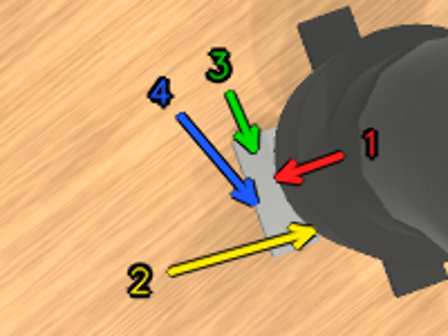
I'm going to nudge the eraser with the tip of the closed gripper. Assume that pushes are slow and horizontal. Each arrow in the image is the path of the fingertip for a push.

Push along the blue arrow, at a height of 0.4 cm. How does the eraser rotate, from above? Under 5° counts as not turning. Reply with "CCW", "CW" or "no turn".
no turn
